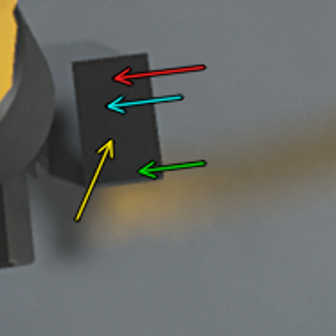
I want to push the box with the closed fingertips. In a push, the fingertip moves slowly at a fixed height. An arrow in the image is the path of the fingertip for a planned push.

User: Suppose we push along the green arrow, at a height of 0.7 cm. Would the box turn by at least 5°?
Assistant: Yes
